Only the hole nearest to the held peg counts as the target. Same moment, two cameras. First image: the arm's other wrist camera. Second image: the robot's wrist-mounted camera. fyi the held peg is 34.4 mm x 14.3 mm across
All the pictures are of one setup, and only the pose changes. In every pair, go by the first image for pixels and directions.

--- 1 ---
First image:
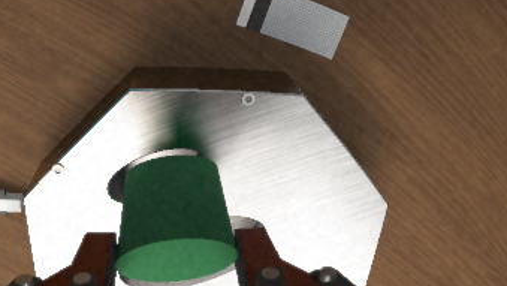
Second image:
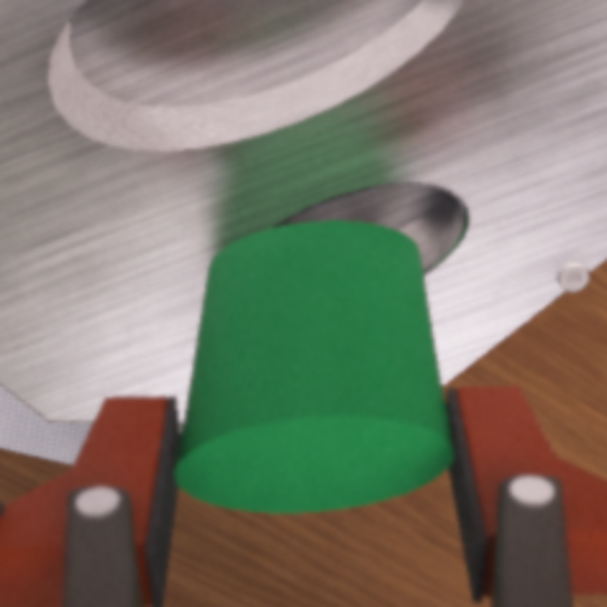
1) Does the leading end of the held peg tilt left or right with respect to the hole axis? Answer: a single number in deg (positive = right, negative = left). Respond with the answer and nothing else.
-1
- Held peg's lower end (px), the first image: (171,173)
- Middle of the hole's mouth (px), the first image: (155,176)

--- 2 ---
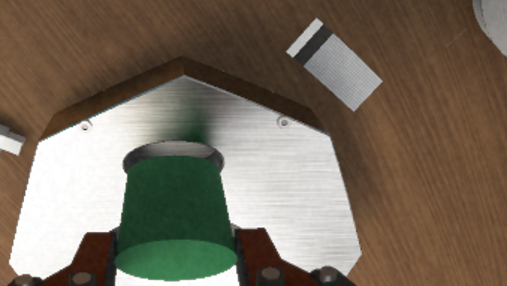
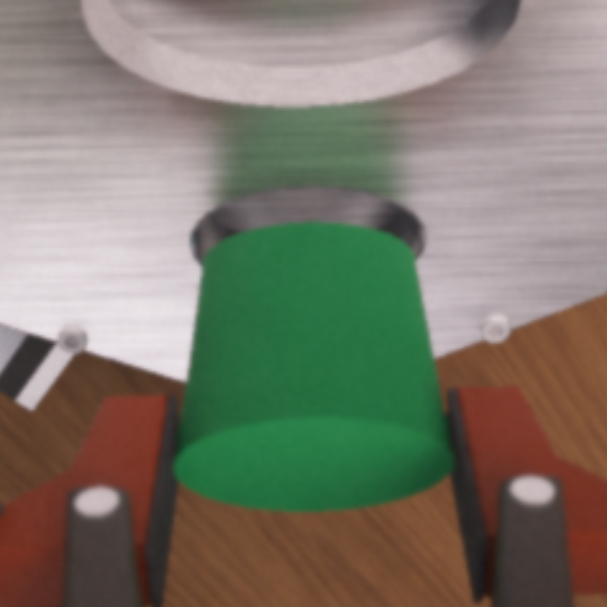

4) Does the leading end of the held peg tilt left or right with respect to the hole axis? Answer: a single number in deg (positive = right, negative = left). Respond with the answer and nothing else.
0
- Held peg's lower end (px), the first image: (173,172)
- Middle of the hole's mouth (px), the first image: (173,163)

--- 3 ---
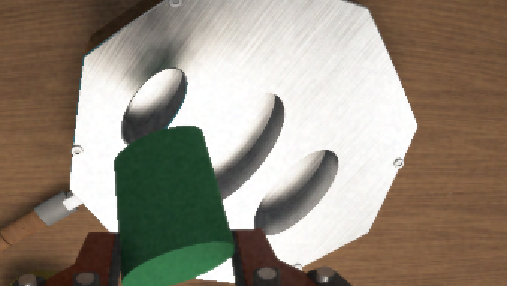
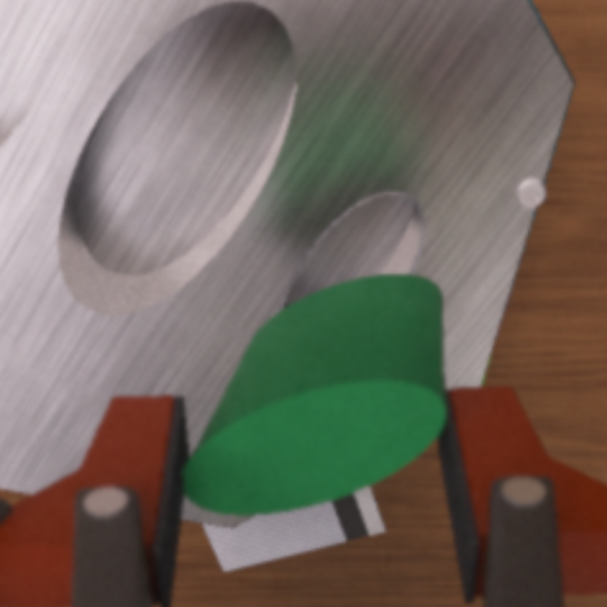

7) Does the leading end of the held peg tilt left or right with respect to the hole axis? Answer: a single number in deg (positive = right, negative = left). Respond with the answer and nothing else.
-4
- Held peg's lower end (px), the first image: (157,148)
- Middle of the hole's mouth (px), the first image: (153,108)

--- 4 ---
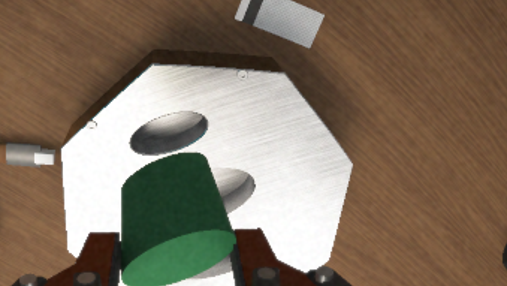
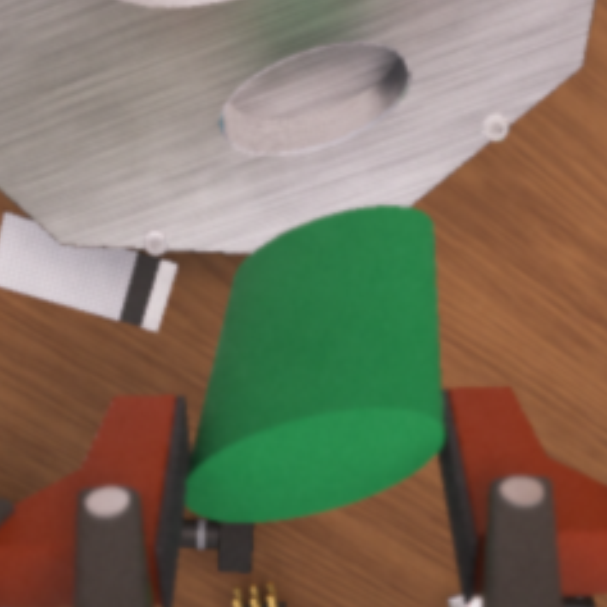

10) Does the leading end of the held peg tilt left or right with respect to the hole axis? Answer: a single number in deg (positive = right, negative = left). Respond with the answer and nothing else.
-4
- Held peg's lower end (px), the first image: (163,175)
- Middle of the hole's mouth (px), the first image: (168,134)

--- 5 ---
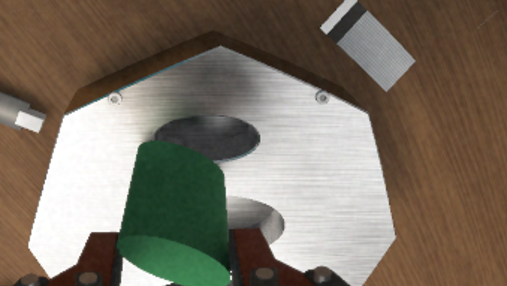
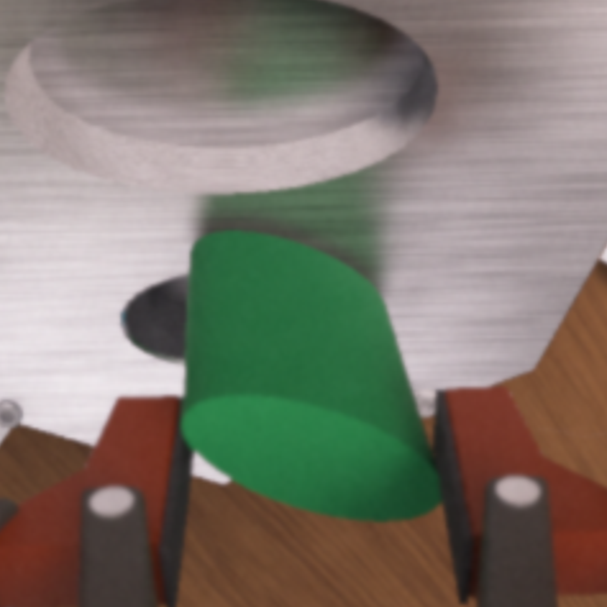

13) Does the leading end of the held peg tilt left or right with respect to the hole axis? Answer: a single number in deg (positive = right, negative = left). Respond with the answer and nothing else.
4
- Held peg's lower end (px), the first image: (181,164)
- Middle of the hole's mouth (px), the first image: (206,139)
